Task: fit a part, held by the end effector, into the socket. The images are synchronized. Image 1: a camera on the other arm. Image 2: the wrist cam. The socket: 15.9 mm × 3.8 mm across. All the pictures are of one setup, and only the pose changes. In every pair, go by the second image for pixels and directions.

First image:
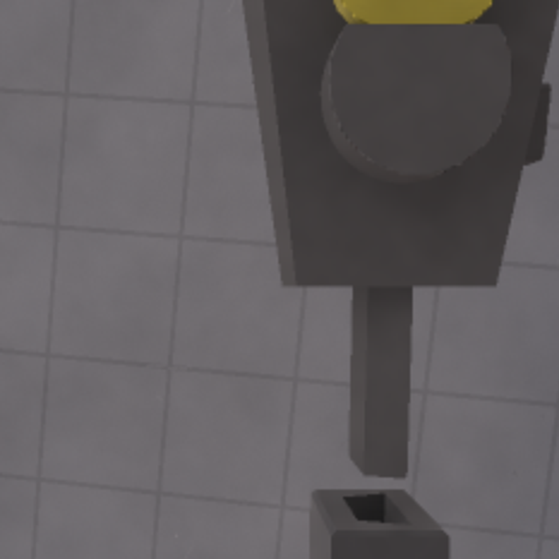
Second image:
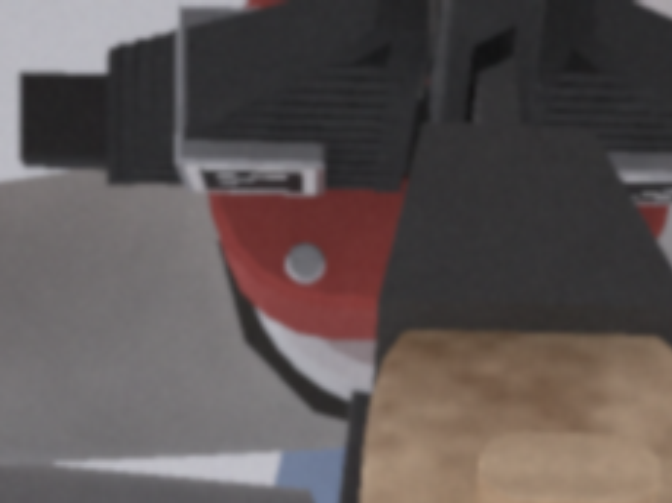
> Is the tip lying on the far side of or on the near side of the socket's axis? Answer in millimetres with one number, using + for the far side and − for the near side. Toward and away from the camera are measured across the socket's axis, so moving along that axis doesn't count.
0.1

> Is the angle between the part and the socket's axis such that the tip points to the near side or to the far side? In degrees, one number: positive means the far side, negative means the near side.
0
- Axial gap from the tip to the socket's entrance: 3.3 mm

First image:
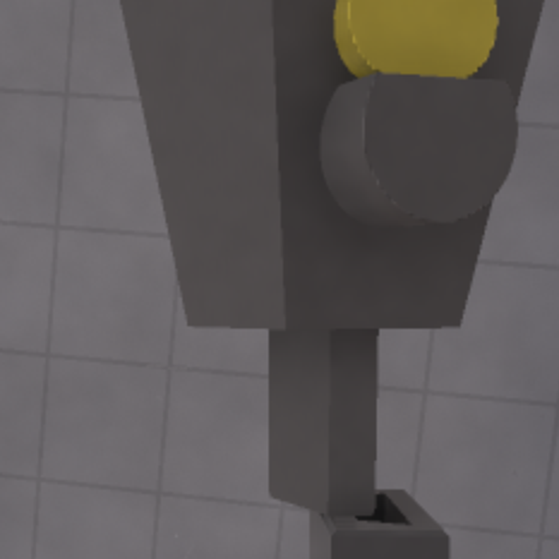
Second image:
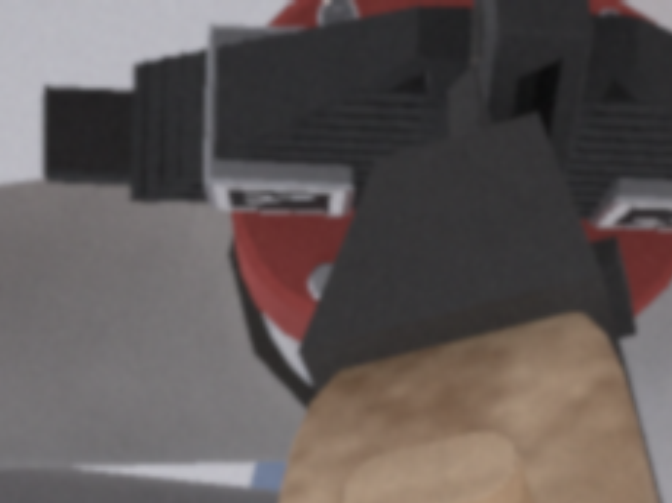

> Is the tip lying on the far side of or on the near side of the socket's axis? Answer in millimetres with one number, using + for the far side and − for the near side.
-1.0

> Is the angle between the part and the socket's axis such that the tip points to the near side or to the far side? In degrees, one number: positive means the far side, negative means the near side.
1
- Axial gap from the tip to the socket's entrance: 0.2 mm

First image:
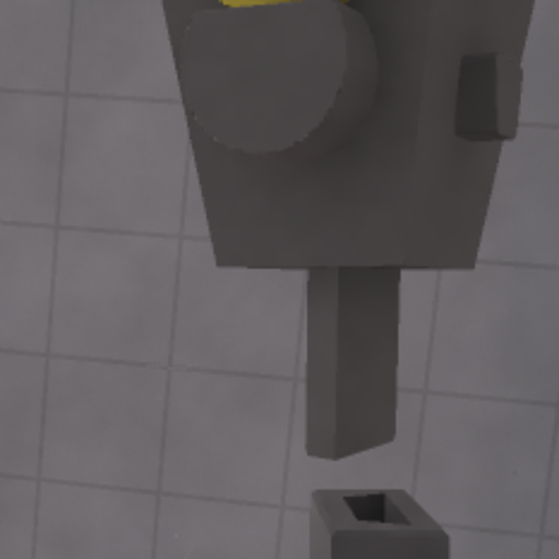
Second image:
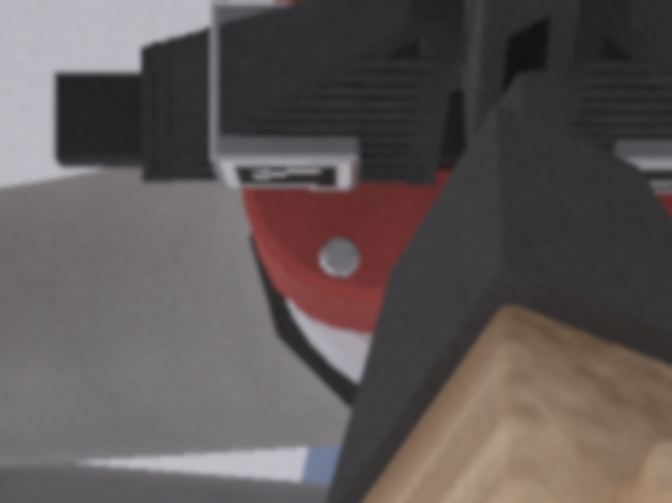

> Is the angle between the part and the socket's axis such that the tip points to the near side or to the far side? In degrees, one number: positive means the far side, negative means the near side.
0
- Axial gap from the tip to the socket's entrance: 4.6 mm

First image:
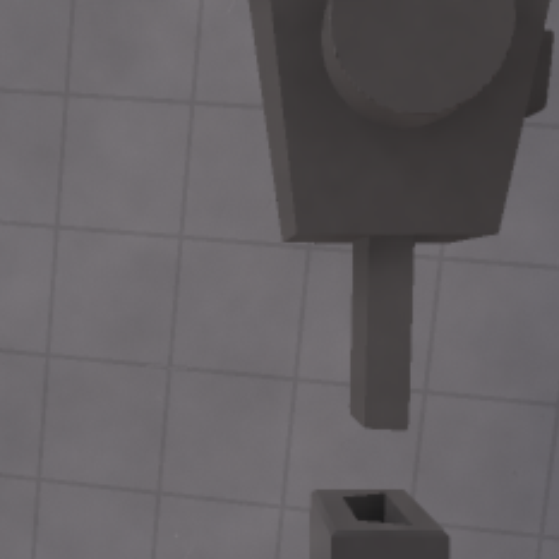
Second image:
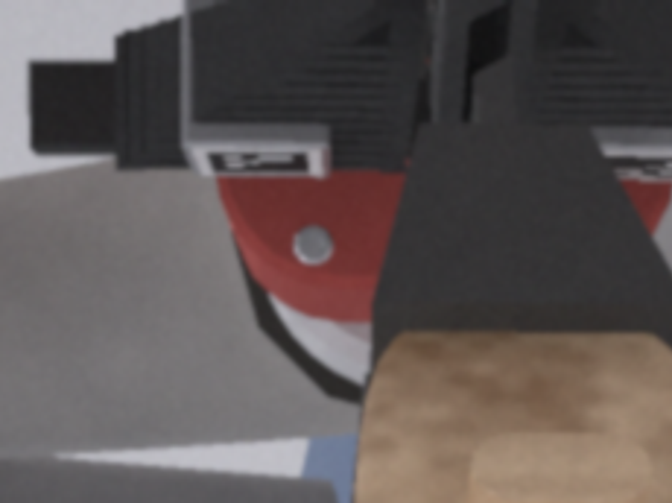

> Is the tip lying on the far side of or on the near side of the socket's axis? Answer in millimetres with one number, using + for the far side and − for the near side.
0.3

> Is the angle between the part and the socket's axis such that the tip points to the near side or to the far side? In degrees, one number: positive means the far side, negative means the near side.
0
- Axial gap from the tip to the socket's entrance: 6.7 mm

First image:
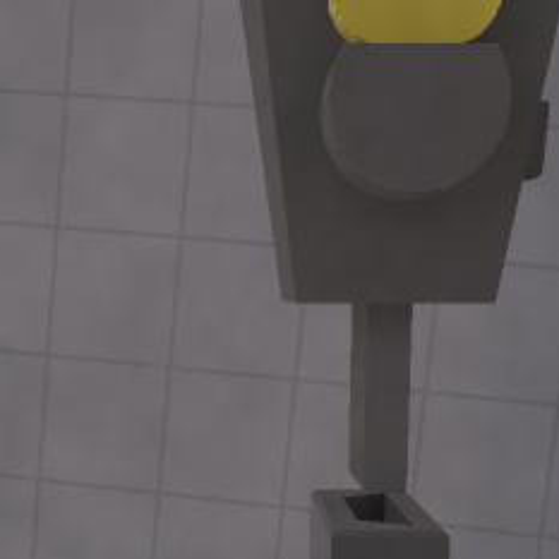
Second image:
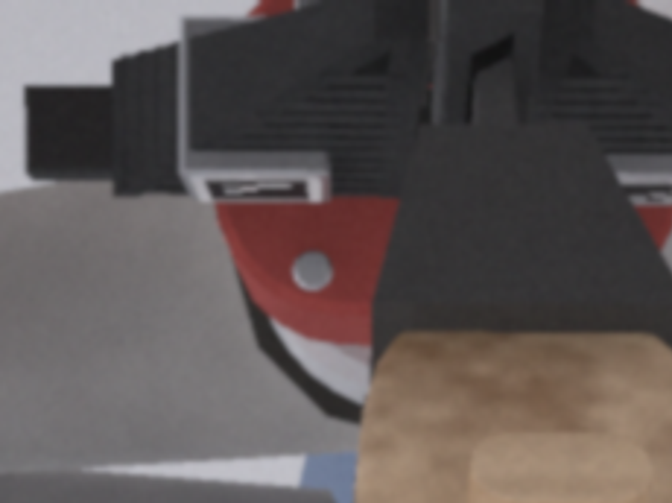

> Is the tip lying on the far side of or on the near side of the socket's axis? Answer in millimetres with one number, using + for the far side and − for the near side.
0.0

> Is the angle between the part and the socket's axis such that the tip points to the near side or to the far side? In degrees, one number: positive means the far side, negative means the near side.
0
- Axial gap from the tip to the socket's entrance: 2.1 mm

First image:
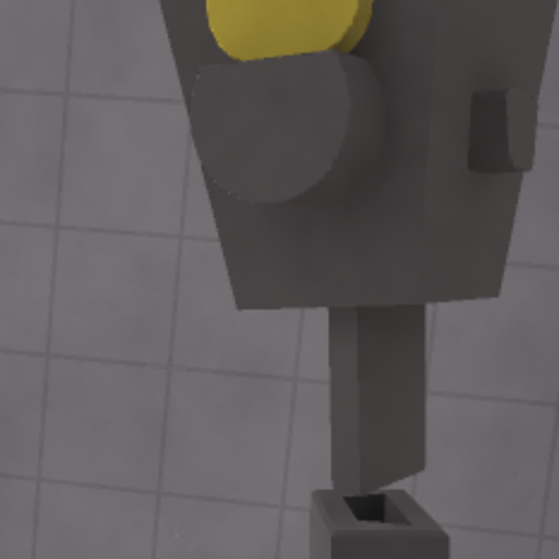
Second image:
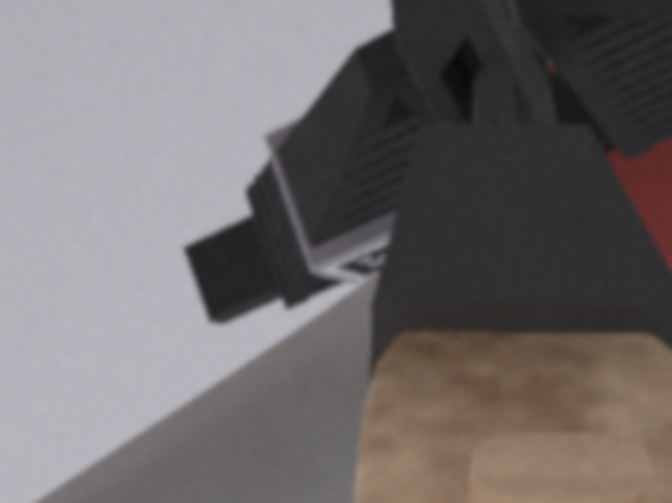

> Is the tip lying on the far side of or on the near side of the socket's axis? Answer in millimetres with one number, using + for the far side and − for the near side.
-0.2

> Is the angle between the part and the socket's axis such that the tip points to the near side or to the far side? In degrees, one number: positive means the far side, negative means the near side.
-1
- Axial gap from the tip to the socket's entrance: 2.0 mm
